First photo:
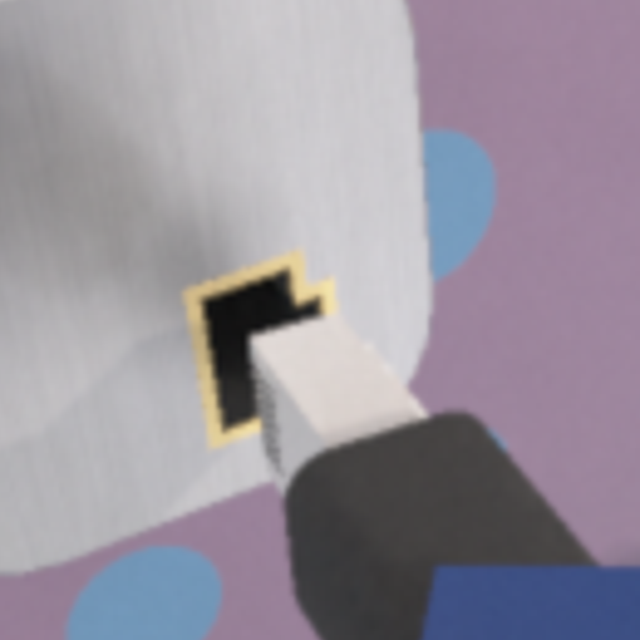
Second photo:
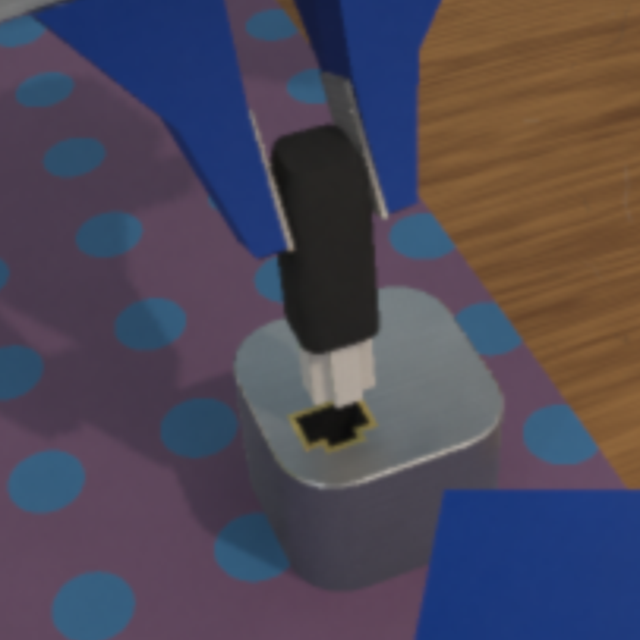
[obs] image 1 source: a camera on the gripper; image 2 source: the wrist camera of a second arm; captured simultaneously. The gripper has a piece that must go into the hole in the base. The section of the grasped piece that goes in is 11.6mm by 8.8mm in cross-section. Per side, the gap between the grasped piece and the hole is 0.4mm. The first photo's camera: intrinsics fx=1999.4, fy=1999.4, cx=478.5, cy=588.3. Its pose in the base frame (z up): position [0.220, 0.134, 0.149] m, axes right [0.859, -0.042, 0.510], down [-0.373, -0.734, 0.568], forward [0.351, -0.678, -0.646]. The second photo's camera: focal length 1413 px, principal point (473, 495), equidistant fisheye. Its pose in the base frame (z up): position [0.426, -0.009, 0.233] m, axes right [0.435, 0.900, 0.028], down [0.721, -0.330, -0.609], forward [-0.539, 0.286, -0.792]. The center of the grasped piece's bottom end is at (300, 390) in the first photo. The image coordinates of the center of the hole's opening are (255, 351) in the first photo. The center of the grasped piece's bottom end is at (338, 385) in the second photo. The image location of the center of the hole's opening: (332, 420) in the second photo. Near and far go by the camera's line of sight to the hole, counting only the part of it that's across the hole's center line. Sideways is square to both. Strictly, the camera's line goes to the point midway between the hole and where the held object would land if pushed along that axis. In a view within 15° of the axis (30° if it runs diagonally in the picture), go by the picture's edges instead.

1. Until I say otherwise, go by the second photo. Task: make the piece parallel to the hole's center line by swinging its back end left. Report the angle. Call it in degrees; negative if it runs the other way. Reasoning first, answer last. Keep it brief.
Leading end at (338, 385)
50 mm back along its center line: (315, 159)
If it were straight, that would be at (325, 172)
The difference has a component of 9.1 px left
At about 6.38 px/mm, that's 9.1 / 6.38 = 1.4 mm
Its back end leans asin(1.4 / 50) = 2° that way, so its leading end points right
=> -2

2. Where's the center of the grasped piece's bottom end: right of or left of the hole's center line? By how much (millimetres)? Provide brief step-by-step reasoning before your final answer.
Leading end at (338, 385), hole at (332, 420)
Gap along the axis ≈ 8.6 mm
Pushed straight in, it lands at (341, 416)
Its miss has a component of 8.9 px right
Scale that way ≈ 5.38 px/mm
Offset = 8.9 / 5.38 = 1.7 mm
=> right, 1.7 mm

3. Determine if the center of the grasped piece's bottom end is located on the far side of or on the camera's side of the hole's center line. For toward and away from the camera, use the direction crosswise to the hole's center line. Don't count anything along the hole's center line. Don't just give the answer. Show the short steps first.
The second photo: leading end at (338, 385), hole at (332, 420)
The first photo: leading end at (300, 390), hole at (255, 351)
Let g be the gap along the axis, d the offset away from the second photo's camera, and s the offset to the right in the second photo
s ≈ 1.7 mm
In the second photo it looks 6.4 mm out along the axis: 0.65 g + 0.76 d = 6.4
In the first photo it looks 4.2 mm out along the axis: 0.65 g - 0.55 d - 0.53 s = 4.2
Solving: g = 8.7 mm, d = 1.0 mm
=> far side

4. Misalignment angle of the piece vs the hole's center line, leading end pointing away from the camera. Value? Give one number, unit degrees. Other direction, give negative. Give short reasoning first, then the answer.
If it were straight, the piece would be seen about 42° from end-on
It's seen about 46° from end-on
Its back end leans 46 - 42 = 4° away from the camera, so its leading end points towards the camera
=> -4
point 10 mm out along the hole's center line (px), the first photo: (316, 420)
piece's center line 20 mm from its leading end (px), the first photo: (419, 556)
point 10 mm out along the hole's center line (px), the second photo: (329, 384)
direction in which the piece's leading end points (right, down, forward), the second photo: [0.01, 0.66, 0.75]
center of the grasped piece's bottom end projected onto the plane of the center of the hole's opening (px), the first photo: (247, 332)
